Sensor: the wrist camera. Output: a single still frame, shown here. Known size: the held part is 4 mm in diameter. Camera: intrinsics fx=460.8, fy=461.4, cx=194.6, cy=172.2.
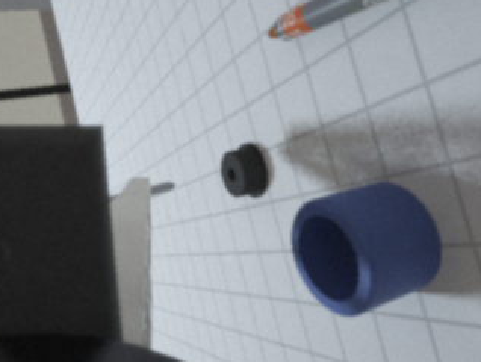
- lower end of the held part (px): [175, 184]
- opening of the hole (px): [231, 174]
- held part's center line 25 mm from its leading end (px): [114, 200]
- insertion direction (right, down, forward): [0.89, -0.18, 0.41]
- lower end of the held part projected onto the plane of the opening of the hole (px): [229, 173]
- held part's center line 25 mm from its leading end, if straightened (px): [113, 198]
